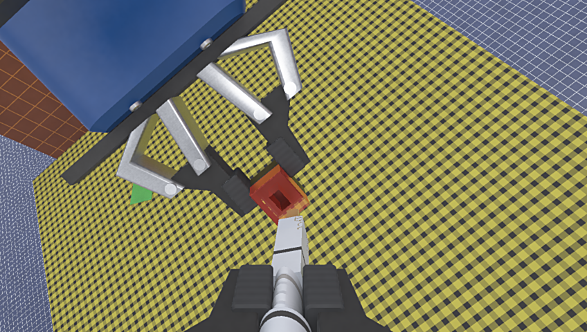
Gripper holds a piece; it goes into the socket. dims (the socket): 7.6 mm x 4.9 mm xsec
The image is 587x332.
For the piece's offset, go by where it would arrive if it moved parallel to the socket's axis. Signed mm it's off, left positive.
-3.9 mm
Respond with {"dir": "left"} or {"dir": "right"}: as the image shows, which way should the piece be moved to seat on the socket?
{"dir": "left"}
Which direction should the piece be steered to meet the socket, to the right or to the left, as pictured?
It should be steered to the left.
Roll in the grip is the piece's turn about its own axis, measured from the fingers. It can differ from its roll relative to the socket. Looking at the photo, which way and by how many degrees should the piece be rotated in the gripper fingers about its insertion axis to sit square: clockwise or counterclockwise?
clockwise, 13°
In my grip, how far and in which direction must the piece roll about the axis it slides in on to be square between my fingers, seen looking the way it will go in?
13° clockwise
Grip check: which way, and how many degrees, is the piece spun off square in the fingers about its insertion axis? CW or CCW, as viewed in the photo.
CCW 13°
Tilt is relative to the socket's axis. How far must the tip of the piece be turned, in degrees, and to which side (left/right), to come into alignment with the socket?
8 degrees, left
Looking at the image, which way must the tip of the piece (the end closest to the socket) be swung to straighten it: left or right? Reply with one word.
left
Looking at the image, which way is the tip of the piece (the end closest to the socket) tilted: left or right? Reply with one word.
right
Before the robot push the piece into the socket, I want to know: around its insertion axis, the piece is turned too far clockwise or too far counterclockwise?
Too far clockwise
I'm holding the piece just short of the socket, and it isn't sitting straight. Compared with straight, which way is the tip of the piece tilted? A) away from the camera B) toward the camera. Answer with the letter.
B
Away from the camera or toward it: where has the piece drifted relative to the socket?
Away from it
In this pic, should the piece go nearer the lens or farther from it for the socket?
Nearer
